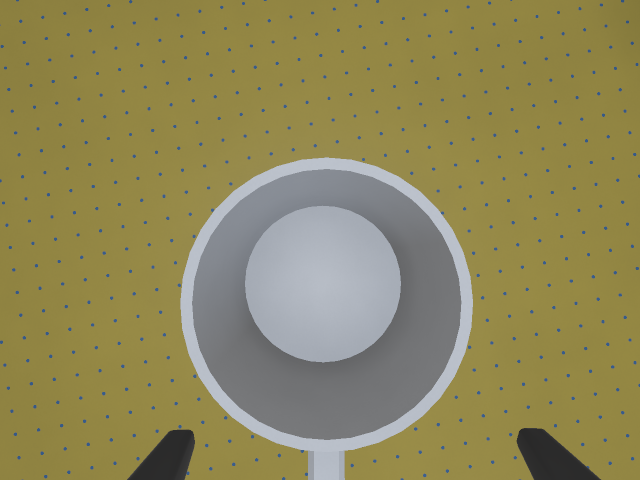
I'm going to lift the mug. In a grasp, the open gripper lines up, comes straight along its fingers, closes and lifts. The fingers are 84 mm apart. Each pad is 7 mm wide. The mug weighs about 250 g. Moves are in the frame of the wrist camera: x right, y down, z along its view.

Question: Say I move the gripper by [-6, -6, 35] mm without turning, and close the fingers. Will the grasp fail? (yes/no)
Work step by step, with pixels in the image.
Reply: Open fingertips: [208, 368] and [448, 368]
Their height above the table: 68 mm
Way in: clear.
The fingers overlap it by 25 mm from their tips.
Width at the pads: 67 mm
Once gripped, the pads press on it head-on.
Weight: about 250 g
Center of mass: [324, 302]
The pads can hold that.
Answer: no

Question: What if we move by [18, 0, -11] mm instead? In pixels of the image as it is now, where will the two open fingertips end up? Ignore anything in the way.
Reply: [257, 460] and [617, 459]

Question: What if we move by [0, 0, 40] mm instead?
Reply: [229, 382] and [462, 381]

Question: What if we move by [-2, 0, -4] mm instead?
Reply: [179, 445] and [517, 444]

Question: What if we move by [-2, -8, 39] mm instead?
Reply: [224, 360] and [458, 360]

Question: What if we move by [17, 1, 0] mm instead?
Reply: [260, 441] and [583, 440]

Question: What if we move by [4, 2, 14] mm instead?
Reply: [224, 420] and [509, 418]
